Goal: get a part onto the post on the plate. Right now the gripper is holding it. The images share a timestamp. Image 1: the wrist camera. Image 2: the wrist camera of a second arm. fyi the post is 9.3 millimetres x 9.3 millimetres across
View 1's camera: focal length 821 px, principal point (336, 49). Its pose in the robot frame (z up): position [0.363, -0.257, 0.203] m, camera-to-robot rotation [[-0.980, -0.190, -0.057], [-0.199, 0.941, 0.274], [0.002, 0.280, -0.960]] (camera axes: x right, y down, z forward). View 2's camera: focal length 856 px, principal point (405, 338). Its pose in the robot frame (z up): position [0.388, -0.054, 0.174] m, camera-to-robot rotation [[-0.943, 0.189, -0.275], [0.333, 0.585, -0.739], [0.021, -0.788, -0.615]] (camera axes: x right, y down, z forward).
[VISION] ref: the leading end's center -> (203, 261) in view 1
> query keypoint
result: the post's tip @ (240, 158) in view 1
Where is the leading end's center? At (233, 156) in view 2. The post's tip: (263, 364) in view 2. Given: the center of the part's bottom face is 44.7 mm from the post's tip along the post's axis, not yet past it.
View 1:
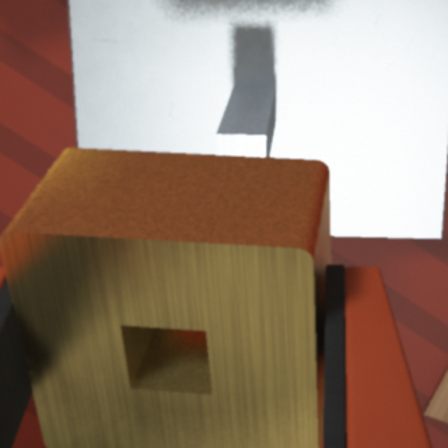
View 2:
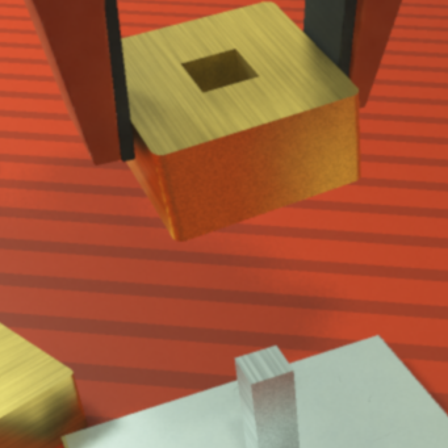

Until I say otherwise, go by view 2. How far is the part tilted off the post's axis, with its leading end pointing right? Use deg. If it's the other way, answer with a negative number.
+2.3
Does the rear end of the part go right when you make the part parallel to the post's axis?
Yes
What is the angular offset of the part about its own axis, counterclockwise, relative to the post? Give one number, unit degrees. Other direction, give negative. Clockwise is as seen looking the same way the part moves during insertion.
+1.8
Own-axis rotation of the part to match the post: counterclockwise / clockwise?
Clockwise
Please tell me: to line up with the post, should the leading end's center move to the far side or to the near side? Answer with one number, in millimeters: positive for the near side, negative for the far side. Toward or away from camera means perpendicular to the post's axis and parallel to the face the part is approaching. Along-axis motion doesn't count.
+4.6
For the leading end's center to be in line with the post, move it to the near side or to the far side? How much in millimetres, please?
4.6 mm to the near side
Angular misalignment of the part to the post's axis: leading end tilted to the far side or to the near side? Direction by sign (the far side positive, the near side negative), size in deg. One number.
+10.6
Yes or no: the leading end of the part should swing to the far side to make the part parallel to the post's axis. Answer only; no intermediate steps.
No
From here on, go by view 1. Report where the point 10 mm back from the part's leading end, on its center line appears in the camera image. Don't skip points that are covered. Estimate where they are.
(183, 315)
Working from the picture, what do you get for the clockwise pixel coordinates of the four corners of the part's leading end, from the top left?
(59, 145), (330, 158), (333, 365), (96, 348)
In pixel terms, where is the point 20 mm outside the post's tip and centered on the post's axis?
(227, 208)
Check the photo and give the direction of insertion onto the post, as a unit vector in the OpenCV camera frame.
[0.00, -0.28, 0.96]
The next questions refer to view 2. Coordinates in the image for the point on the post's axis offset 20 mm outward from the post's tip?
(255, 284)
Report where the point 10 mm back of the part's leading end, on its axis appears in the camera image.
(225, 108)
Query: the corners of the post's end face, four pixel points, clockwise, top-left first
(234, 358), (276, 345), (293, 370), (250, 384)
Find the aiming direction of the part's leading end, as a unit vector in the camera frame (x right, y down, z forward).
[-0.02, 0.66, 0.75]
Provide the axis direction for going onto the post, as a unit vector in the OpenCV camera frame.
[-0.02, 0.79, 0.61]
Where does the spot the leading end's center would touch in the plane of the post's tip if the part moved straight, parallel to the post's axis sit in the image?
(255, 351)
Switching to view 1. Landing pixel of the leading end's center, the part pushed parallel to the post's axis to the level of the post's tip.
(240, 134)
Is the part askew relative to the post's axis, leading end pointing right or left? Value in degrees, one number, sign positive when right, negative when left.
+2.9
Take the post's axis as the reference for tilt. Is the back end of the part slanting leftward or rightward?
It slants leftward.
